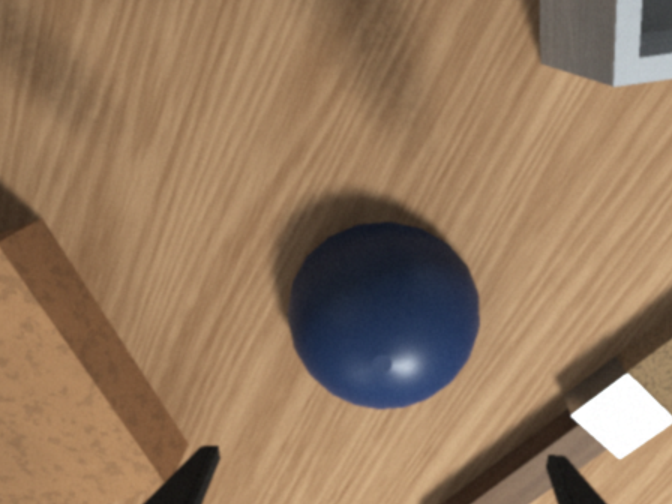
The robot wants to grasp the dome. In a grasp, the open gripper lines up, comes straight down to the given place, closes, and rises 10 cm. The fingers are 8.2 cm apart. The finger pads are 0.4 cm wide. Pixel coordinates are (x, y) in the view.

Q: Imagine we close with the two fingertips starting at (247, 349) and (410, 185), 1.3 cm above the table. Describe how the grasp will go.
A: A finger catches its edge, and pushes it aside.
